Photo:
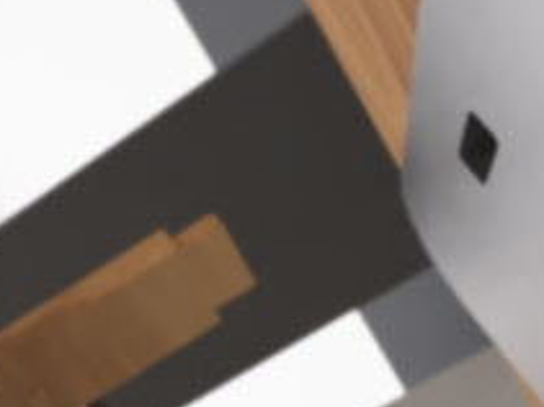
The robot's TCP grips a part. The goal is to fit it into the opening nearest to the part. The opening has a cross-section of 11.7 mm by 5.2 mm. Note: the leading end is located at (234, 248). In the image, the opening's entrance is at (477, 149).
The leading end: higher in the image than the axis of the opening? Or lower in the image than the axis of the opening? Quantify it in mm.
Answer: Higher, 5.1 mm
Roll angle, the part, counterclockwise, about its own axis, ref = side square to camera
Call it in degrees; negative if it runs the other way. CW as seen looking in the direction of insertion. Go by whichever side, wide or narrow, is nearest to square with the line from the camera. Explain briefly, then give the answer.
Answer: Across its leading end, its midline runs from (217, 218) to (250, 277)
Square to the camera, that would run from (213, 215) to (256, 282)
So it's rolled about 32° clockwise
Final answer: -32
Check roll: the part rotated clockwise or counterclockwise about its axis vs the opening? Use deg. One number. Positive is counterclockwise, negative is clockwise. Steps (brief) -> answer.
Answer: Across its leading end, its midline runs from (217, 218) to (250, 277)
Matched to the opening, that would run from (229, 234) to (239, 262)
So it's rolled about 36° counterclockwise
Final answer: 36
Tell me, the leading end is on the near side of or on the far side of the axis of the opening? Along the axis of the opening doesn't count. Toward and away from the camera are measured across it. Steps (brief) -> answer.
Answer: Leading end at (234, 248), opening at (477, 149)
Gap along the axis ≈ 26.7 mm
Pushed straight in, it lands at (447, 114)
Its miss has a component of 5.3 px to the far side
Scale that way ≈ 3.41 px/mm
Offset = 5.3 / 3.41 = 1.6 mm
Final answer: Far side
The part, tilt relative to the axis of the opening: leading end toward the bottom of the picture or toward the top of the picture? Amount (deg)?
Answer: 0°
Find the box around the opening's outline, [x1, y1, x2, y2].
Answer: [457, 106, 500, 188]
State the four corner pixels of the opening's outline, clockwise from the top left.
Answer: (469, 106), (500, 141), (485, 188), (457, 156)
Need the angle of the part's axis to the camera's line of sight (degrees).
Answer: 85°
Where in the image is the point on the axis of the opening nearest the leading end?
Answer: (258, 283)
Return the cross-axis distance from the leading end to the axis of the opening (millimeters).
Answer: 5.3 mm
